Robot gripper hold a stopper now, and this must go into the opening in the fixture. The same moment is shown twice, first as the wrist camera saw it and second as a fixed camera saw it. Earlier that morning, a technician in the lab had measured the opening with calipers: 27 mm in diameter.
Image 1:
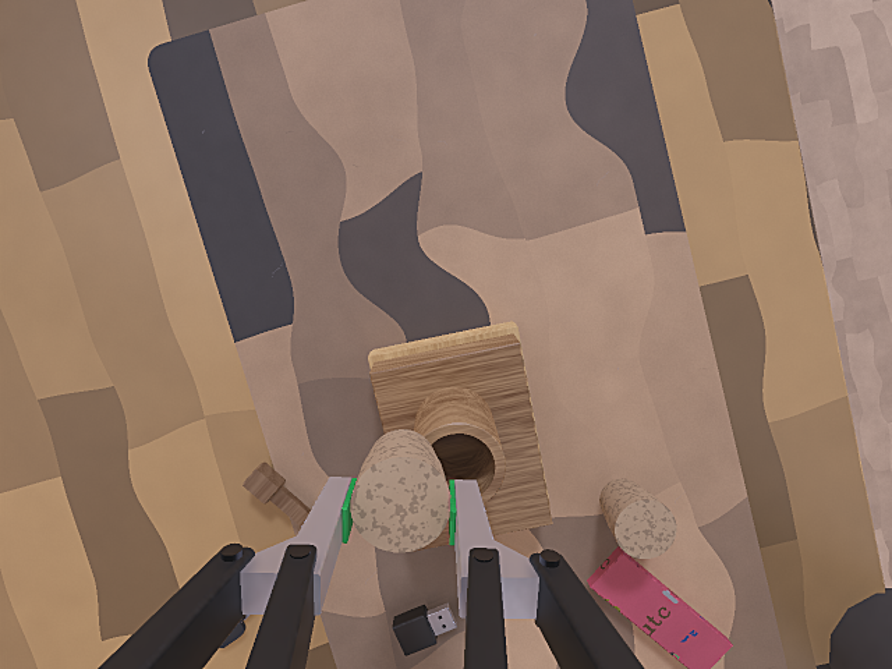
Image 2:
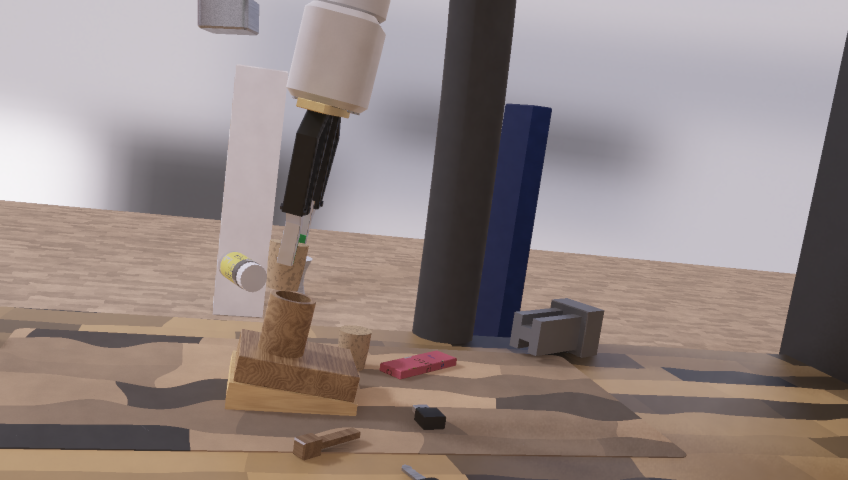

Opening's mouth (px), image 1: [458, 468]
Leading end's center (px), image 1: [402, 461]
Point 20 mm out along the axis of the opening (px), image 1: [460, 496]
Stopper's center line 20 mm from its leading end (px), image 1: [401, 485]
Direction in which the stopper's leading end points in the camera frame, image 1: [-0.07, -0.13, 0.99]
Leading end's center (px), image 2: [282, 288]
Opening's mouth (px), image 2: [293, 296]
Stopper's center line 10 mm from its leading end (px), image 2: [284, 274]
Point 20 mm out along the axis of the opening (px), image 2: [299, 271]
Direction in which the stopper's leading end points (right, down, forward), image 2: [-0.17, 0.98, 0.08]
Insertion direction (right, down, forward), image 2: [-0.25, 0.96, 0.13]
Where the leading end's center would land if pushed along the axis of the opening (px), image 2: [279, 299]
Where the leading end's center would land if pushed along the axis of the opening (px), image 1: [403, 450]
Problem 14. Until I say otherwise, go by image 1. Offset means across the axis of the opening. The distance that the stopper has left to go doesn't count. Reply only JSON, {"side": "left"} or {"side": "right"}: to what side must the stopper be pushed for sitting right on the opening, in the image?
{"side": "right"}
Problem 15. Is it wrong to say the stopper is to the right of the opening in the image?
Yes
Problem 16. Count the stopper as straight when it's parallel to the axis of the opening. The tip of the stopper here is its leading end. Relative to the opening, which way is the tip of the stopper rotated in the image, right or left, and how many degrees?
Left, 3 degrees
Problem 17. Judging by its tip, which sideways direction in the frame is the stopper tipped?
Left
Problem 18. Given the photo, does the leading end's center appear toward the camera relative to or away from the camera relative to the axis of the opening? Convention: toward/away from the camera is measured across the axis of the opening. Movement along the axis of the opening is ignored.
Toward
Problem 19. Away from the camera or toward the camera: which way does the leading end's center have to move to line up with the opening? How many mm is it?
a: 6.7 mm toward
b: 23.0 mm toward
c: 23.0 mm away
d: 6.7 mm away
d
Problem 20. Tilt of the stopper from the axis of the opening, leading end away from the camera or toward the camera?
Away
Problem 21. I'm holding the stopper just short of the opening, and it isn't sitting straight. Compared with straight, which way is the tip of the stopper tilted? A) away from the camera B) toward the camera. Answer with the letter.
A
